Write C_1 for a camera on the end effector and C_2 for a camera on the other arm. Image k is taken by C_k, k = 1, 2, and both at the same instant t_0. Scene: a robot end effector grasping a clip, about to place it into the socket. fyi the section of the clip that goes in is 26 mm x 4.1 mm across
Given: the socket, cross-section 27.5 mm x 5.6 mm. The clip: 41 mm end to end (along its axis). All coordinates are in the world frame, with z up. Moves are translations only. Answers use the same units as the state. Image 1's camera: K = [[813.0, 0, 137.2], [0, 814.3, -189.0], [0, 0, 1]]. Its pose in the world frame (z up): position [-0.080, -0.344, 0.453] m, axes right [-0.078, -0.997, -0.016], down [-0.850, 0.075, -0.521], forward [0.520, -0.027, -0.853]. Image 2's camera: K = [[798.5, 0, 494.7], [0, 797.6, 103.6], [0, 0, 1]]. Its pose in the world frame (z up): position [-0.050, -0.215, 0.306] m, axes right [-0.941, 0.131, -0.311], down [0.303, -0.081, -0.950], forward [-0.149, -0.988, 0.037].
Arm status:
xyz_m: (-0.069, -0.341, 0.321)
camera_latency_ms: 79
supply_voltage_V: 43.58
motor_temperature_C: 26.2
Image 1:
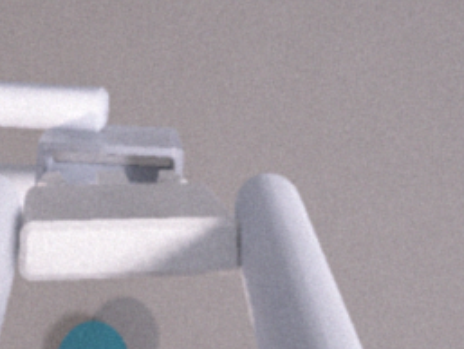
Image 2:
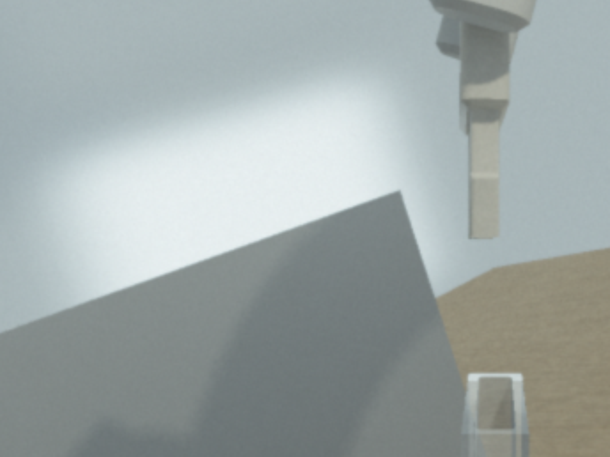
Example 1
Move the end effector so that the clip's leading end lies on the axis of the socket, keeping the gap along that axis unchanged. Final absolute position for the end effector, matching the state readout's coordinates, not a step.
(-0.071, -0.340, 0.320)
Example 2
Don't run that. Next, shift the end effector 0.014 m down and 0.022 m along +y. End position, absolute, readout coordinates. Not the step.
(-0.069, -0.319, 0.307)
